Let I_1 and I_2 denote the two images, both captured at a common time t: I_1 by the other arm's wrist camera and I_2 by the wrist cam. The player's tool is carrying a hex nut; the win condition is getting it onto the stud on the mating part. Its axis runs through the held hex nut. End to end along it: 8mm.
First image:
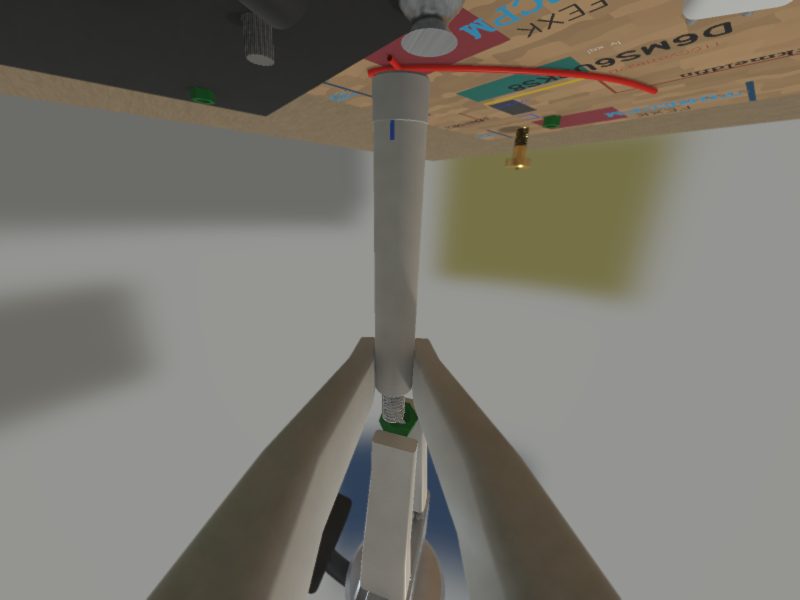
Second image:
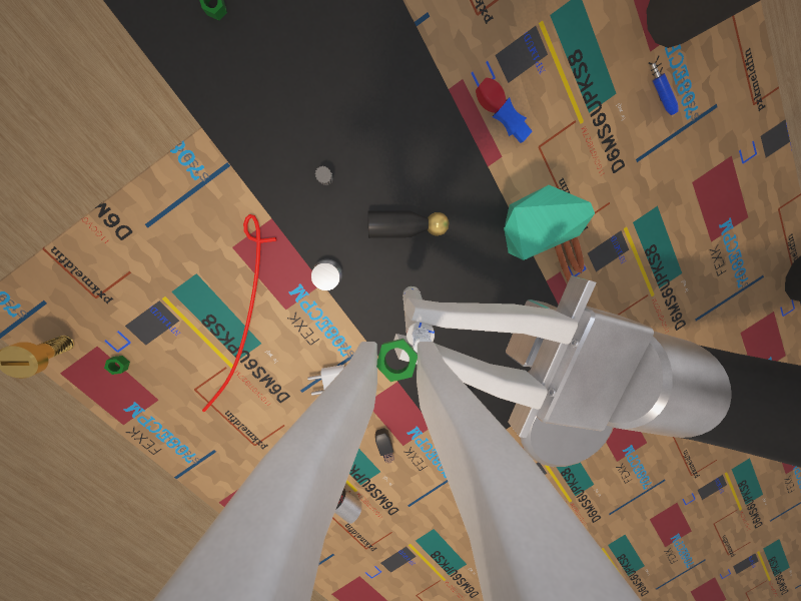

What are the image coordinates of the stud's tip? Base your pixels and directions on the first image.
(393, 414)

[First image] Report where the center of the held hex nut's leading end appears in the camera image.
(401, 413)

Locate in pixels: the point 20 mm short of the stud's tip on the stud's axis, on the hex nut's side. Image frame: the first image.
(392, 446)

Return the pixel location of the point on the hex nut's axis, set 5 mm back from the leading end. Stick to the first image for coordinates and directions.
(398, 420)

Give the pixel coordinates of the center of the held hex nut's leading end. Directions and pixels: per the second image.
(397, 357)

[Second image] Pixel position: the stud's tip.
(423, 347)

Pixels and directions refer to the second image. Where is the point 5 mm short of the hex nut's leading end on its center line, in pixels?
(397, 359)

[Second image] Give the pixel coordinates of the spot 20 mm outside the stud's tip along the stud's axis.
(427, 365)

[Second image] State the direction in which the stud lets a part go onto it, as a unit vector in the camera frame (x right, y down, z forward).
[-0.01, -0.23, 0.97]

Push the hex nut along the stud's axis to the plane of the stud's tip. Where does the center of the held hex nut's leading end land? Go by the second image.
(397, 347)

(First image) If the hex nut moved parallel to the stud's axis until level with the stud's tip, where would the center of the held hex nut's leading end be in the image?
(401, 395)

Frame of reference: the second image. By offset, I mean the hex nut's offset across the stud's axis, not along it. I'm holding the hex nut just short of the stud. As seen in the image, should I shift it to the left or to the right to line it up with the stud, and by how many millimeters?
To the right, 12.6 mm

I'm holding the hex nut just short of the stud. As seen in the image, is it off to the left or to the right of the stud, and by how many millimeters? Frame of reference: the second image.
To the left, 12.6 mm

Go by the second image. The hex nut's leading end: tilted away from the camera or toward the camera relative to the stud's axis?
Away

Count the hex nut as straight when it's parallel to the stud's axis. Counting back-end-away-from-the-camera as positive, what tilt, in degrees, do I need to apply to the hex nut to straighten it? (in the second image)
16.0 degrees

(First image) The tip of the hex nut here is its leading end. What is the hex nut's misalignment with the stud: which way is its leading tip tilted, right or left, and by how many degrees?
Right, 14.9 degrees

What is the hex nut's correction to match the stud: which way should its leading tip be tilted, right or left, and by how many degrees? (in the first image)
Left, 14.9 degrees
